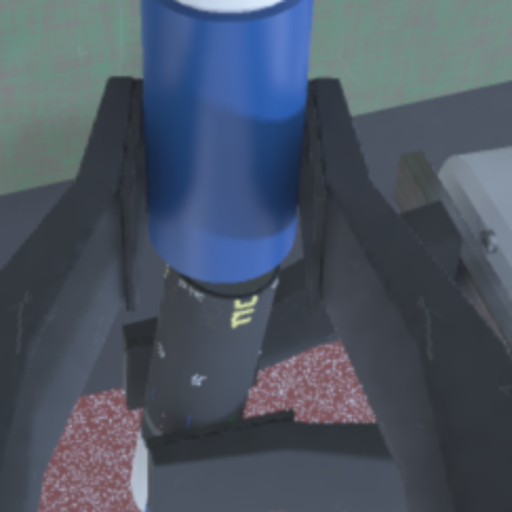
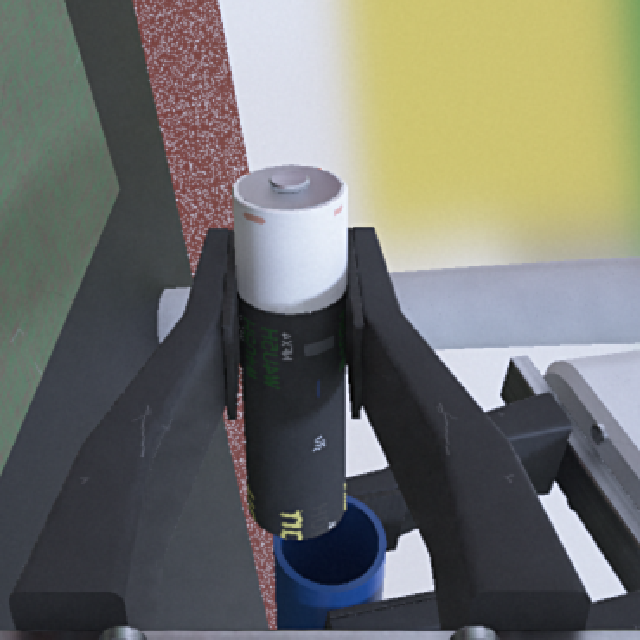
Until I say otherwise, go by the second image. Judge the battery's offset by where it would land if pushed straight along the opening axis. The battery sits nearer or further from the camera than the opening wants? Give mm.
Nearer, 2.8 mm.

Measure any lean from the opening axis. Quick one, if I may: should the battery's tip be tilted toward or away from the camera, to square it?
Away

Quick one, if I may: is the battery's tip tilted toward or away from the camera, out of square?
Toward

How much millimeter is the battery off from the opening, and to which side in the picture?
6.3 mm to the left

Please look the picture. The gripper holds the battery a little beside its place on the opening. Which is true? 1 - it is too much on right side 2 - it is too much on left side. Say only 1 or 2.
2
